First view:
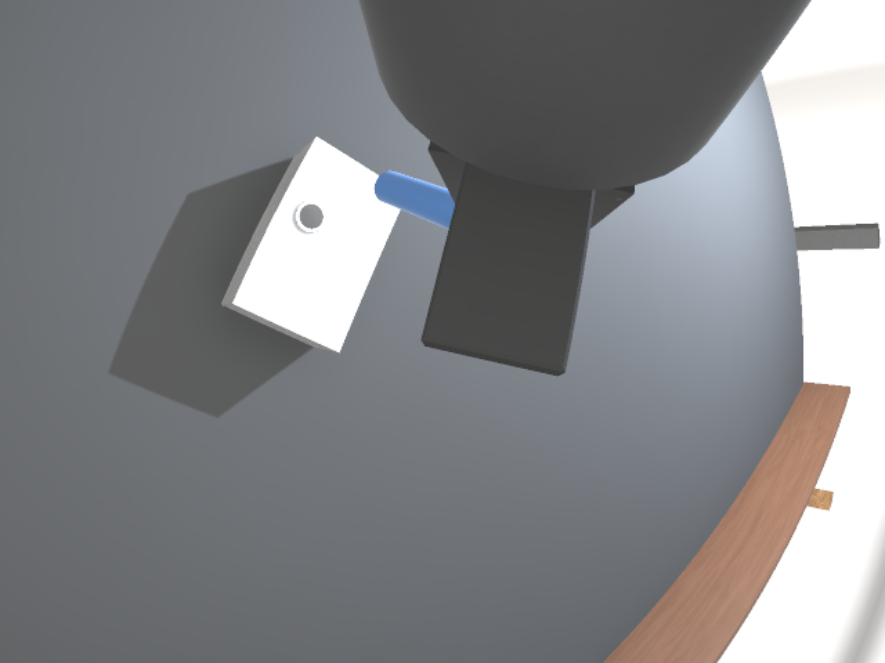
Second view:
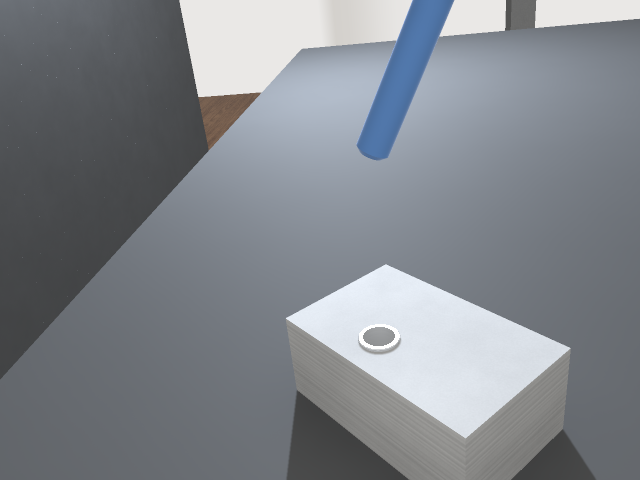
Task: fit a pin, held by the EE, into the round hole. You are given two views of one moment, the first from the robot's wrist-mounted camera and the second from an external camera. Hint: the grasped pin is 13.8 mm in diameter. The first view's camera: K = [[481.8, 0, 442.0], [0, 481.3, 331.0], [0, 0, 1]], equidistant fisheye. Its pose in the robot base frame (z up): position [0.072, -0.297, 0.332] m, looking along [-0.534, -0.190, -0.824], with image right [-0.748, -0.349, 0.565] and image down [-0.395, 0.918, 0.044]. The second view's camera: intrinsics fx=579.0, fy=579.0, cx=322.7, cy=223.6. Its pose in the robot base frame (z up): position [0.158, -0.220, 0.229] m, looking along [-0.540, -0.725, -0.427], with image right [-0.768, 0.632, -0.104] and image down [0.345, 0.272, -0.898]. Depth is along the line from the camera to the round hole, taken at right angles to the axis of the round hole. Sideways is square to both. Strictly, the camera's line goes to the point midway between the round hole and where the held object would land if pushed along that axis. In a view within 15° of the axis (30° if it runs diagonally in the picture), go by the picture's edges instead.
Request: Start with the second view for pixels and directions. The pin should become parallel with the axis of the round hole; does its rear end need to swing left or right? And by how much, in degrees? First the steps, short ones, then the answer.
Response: Tip at [370, 154]
50 mm back along its center line: [420, 30]
If it were straight, that would be at [361, 23]
The difference has a component of 59.2 px right
At about 2.8 px/mm, that's 59.2 / 2.8 = 21.1 mm
Its rear end leans asin(21.1 / 50) = 25° that way, so its tip points left
Answer: 25 degrees left

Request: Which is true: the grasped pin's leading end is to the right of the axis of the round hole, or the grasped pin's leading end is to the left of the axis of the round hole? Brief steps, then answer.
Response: Tip at [370, 154], round hole at [379, 336]
Gap along the axis ≈ 86.4 mm
Pushed straight in, it lands at [383, 332]
Its miss has a component of 4.9 px right
Scale that way ≈ 2.18 px/mm
Offset = 4.9 / 2.18 = 2.2 mm
Answer: right

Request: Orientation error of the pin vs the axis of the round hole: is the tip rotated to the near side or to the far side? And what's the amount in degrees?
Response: 0 degrees

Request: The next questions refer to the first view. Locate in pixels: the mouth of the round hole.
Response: [311, 216]

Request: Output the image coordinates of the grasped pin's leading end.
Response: [385, 185]

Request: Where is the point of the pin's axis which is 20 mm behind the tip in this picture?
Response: [413, 196]

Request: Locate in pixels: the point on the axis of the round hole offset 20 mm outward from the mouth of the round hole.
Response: [323, 210]

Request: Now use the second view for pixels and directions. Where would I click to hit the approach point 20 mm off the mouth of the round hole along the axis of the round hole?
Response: [376, 299]

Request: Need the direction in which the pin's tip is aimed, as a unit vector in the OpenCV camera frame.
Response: [-0.33, 0.84, 0.43]

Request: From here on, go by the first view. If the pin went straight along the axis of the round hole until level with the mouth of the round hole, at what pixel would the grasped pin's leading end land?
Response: [316, 218]
